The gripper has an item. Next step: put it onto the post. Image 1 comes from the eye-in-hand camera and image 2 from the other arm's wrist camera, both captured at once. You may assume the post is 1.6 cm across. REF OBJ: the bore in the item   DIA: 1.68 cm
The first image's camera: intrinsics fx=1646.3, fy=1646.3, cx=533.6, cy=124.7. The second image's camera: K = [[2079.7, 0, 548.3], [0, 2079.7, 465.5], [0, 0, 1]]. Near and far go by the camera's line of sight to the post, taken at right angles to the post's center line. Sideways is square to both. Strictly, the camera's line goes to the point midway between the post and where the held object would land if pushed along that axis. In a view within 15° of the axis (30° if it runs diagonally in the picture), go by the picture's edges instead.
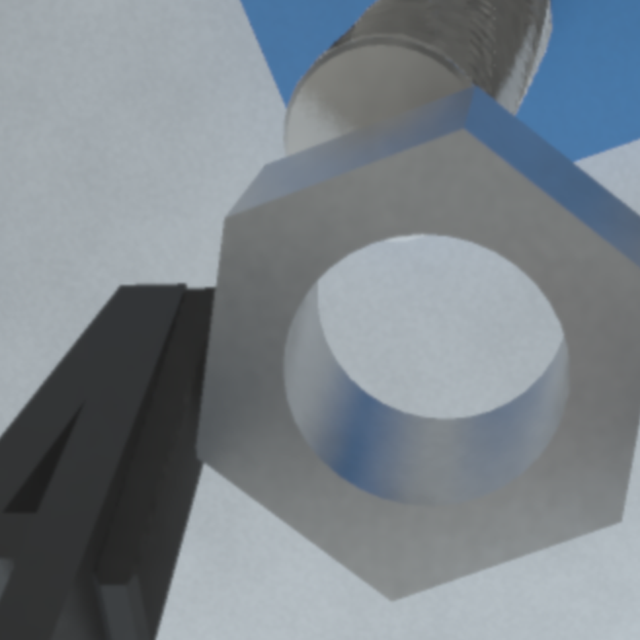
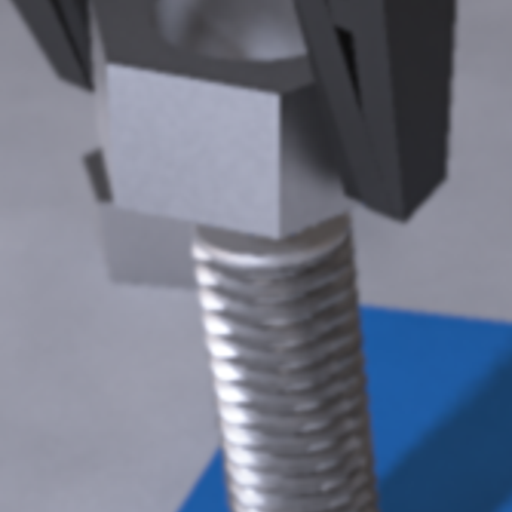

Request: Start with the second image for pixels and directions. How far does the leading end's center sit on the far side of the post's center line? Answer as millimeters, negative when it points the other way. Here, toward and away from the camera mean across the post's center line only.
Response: -9.5

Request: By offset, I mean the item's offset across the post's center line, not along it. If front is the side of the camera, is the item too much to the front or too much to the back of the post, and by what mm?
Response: Too much to the front, 9.5 mm.

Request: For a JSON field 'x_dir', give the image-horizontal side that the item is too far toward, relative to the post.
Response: left

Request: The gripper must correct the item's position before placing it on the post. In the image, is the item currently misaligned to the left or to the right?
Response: To the left

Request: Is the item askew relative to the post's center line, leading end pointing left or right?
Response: Left

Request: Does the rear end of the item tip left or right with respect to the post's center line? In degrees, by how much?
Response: Right, 5.2 degrees

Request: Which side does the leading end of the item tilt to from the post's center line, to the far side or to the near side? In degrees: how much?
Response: Far side, 1.4 degrees
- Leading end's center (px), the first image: (443, 300)
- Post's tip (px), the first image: (385, 143)
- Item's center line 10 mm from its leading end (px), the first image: (431, 351)
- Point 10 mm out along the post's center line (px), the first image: (357, 182)
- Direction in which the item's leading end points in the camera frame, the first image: [0.02, -0.21, 0.98]
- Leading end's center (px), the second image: (251, 158)
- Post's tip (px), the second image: (271, 218)
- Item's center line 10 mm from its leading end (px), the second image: (249, 55)
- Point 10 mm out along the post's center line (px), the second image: (260, 125)
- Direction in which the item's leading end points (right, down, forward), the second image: [-0.07, 0.80, 0.59]
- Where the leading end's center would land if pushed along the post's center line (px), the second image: (264, 269)
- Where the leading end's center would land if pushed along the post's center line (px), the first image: (467, 244)
